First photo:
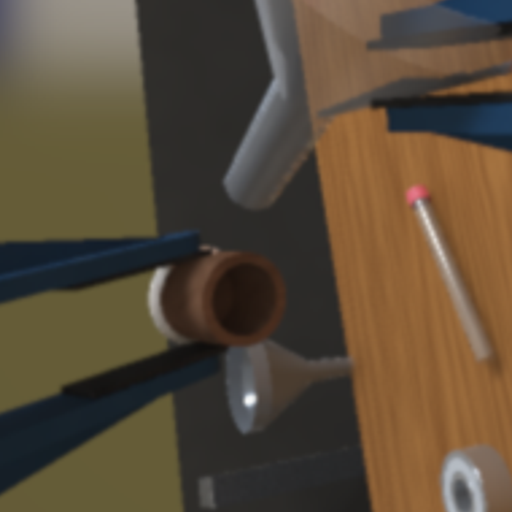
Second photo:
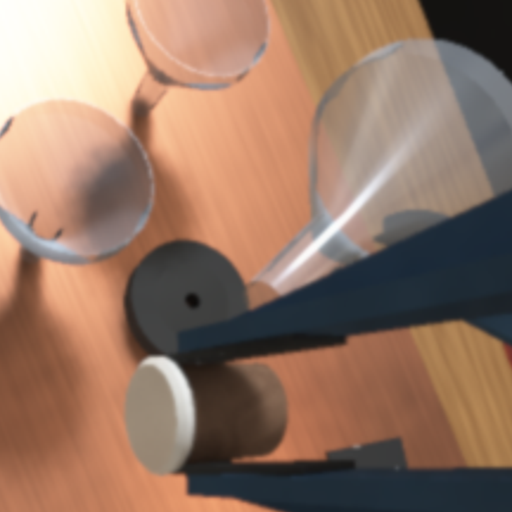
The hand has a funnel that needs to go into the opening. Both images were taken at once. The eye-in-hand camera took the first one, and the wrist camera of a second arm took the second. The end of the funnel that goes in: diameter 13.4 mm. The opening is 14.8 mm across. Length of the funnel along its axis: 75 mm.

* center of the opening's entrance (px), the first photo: x=245, y=299
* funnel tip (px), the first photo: x=250, y=188
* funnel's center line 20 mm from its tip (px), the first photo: x=288, y=124
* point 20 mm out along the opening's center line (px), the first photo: x=293, y=302
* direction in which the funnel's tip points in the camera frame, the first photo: [-0.47, 0.66, 0.58]
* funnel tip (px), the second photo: x=263, y=303
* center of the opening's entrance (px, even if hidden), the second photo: x=257, y=409
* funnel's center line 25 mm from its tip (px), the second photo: x=325, y=246
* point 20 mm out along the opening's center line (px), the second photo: x=331, y=405
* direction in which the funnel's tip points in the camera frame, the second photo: [-0.61, 0.58, -0.54]
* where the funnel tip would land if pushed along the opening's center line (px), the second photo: x=242, y=302
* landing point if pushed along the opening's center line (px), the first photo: x=237, y=190
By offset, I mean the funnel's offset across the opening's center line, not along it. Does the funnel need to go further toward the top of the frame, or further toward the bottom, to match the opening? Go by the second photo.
Further toward the bottom
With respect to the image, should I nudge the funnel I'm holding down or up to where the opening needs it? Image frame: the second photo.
down
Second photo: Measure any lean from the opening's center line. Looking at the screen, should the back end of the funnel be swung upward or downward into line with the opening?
downward
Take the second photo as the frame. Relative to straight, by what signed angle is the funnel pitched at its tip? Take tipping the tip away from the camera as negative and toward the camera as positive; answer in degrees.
+10°
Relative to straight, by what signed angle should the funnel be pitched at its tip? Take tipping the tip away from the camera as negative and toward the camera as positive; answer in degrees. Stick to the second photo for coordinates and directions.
-10°
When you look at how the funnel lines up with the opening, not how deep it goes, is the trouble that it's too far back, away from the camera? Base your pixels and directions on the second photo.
Yes
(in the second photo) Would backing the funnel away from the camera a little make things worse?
Yes
